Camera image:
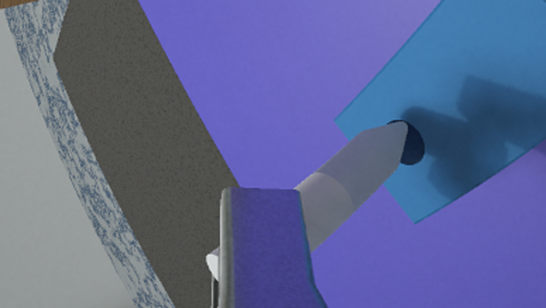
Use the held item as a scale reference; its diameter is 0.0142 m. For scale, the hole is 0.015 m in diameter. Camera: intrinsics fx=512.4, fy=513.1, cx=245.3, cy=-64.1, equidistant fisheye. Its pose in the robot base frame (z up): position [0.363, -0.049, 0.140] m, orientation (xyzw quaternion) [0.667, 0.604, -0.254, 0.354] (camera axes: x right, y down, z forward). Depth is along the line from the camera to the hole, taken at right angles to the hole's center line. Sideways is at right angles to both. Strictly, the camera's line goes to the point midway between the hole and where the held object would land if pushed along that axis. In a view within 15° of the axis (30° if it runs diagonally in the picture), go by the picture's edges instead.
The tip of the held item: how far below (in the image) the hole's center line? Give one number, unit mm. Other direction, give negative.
-3.9
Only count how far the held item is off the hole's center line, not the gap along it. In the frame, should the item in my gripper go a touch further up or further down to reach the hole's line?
down
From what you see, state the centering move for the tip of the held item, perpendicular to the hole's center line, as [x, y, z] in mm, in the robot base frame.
[6.4, -1.0, 0.0]
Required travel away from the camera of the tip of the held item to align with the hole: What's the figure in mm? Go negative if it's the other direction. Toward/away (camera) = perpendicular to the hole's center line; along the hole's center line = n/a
5.2
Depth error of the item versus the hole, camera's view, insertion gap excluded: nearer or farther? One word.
nearer
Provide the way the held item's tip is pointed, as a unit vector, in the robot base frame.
[-0.12, -0.04, -0.99]
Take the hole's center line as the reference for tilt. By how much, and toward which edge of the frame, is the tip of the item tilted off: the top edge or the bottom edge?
6° toward the top edge
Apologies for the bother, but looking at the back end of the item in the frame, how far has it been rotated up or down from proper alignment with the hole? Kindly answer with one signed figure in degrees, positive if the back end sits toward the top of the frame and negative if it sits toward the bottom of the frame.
-6°
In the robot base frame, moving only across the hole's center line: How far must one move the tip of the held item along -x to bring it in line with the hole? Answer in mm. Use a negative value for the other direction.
-6.4
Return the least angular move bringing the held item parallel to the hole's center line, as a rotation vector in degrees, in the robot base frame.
[2, -7, 0]
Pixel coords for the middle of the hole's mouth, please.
(403, 142)
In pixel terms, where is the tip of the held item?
(402, 126)
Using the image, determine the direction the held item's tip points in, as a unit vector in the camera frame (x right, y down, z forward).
[0.72, -0.28, 0.63]
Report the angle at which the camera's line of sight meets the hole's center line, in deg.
45°
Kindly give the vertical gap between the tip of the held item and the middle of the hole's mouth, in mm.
1.4 mm
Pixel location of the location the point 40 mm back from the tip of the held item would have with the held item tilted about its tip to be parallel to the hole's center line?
(302, 196)
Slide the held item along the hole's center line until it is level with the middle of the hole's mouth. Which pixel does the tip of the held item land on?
(405, 124)
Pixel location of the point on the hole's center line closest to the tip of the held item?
(400, 145)
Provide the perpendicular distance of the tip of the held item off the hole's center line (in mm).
6.5 mm
